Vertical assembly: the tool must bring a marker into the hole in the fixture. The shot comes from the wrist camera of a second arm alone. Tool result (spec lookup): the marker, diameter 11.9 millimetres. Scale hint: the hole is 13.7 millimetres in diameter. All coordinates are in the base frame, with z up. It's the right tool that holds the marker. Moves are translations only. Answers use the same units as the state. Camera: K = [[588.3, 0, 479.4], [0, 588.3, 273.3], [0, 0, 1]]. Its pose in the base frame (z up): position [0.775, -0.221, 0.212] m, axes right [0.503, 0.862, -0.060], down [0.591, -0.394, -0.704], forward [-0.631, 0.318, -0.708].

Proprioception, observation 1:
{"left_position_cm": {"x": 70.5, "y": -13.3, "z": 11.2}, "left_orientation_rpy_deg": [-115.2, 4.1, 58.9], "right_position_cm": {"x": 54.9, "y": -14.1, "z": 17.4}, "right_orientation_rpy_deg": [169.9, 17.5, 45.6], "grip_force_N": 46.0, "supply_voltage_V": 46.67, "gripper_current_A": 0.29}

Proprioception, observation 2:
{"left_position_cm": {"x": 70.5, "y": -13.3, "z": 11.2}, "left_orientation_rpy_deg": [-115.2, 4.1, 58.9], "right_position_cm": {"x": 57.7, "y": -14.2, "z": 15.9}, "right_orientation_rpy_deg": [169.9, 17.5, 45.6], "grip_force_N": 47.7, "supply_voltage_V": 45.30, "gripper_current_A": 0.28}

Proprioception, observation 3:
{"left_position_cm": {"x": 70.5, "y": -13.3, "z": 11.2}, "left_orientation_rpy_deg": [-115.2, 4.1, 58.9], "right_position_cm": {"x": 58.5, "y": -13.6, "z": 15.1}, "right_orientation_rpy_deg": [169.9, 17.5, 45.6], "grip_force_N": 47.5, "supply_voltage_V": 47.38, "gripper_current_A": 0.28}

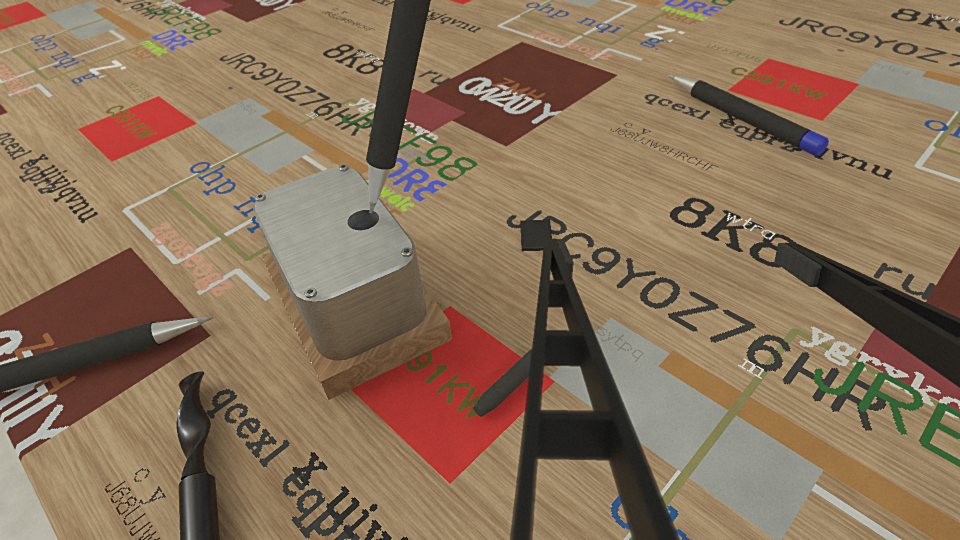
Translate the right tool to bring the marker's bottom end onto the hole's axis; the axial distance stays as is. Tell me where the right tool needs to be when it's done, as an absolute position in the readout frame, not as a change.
{"x": 58.6, "y": -14.0, "z": 15.1}
